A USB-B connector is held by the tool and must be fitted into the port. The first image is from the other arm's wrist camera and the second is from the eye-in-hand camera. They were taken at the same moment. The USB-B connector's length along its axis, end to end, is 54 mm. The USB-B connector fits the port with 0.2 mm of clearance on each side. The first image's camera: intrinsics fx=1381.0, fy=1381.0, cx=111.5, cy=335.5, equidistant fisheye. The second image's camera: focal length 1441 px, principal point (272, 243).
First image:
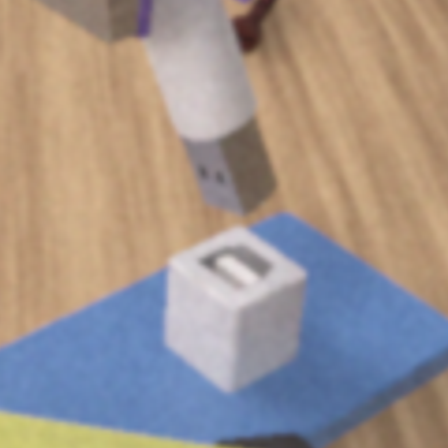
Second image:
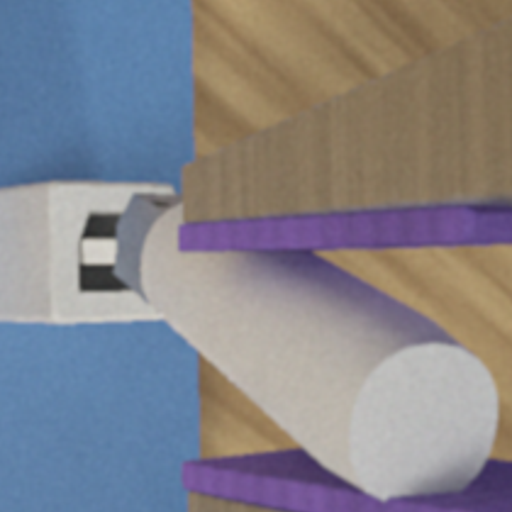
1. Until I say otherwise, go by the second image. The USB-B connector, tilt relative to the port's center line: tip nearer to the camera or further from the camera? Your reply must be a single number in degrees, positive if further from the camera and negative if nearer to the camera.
+17
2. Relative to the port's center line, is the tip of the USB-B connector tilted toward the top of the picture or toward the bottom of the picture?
Up
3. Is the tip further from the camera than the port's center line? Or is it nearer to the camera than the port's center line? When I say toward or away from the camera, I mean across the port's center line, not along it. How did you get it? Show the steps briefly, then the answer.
The second image: tip at (159, 233), port at (117, 251)
The first image: tip at (245, 196), port at (238, 265)
Let g be the gap along the axis, d the offset away from the second image's camera, and s the offset downward in the second image
s ≈ -1.5 mm
In the second image it looks 3.8 mm out along the axis: 0.51 g + 0.86 d + 0.01 s = 3.8
In the first image it looks 8.9 mm out along the axis: 0.8 g - 0.4 d - 0.45 s = 8.9
Solving: g = 9.6 mm, d = -1.3 mm
=> Nearer
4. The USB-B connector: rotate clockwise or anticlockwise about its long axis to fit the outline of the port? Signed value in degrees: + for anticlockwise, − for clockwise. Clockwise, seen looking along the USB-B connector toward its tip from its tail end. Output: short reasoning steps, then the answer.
Across its tip, its midline runs from (156, 272) to (162, 192)
Matched to the port, that would run from (156, 272) to (162, 192)
So it's rolled about 0°
=> 0
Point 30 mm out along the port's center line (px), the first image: (255, 66)
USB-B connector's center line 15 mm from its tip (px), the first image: (210, 98)
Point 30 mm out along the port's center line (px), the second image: (311, 243)
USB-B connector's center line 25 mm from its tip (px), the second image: (251, 300)
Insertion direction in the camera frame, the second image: [-0.60, 0.03, 0.80]
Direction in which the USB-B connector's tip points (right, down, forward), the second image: [-0.34, -0.20, 0.92]
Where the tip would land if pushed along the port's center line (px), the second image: (105, 236)
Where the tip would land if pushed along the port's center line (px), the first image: (239, 256)
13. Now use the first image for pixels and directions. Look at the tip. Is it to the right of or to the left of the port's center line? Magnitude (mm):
0.1 mm right
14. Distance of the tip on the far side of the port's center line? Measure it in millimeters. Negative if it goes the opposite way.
+1.9
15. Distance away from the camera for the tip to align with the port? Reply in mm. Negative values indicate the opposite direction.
-1.9
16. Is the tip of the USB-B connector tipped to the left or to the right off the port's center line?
Right
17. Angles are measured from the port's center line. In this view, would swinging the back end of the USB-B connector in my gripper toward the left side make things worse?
Yes
